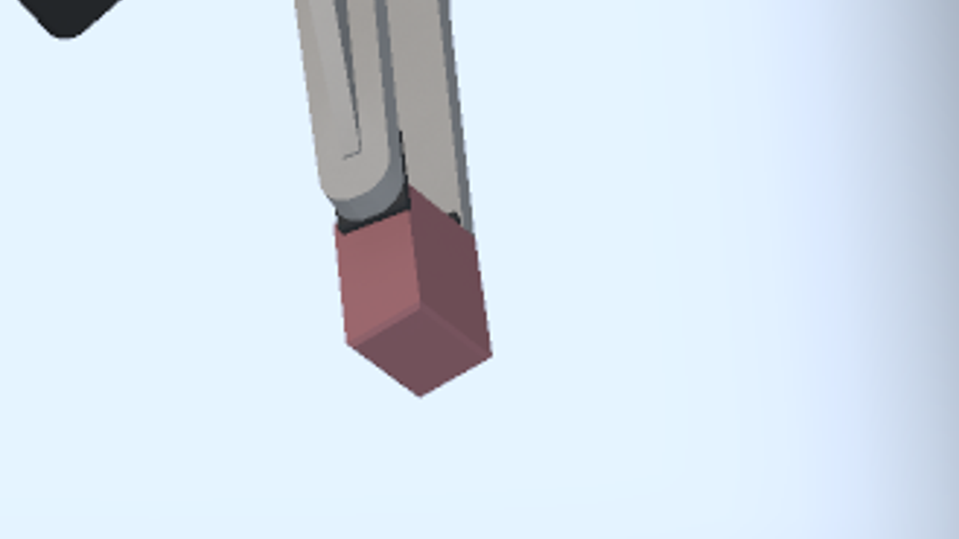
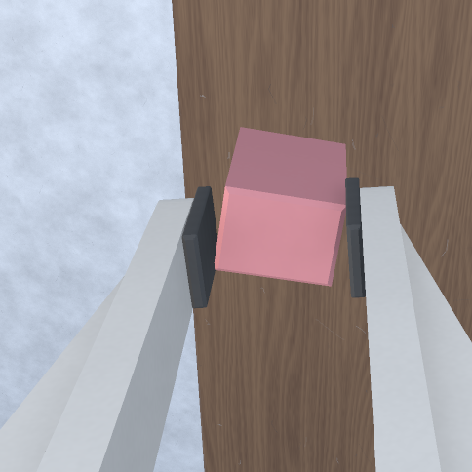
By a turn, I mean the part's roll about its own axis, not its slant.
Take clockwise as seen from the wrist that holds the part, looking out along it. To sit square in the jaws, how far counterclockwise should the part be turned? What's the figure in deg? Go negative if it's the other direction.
+14
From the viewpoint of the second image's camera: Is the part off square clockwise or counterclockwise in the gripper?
Clockwise
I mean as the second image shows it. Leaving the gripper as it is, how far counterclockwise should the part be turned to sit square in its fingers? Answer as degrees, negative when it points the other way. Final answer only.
+14
